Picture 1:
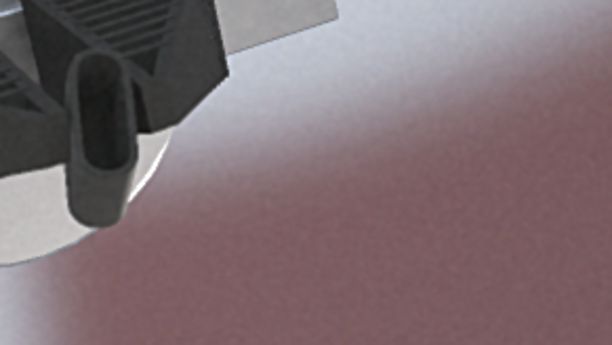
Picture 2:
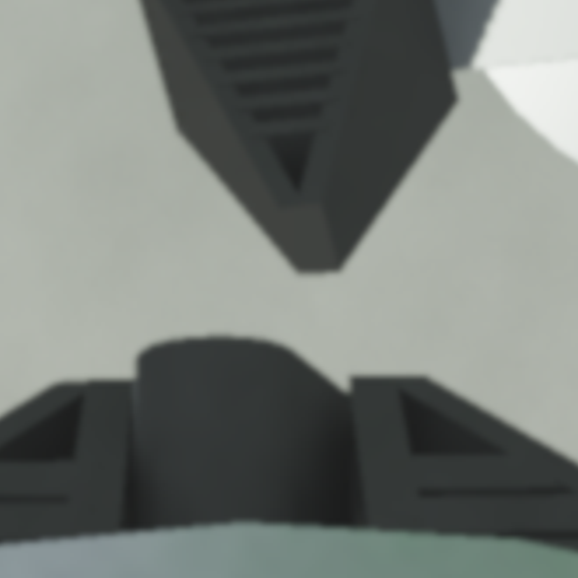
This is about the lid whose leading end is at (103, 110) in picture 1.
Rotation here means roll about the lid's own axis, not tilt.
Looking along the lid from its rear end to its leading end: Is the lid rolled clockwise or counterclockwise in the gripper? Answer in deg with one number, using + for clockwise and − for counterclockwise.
-19
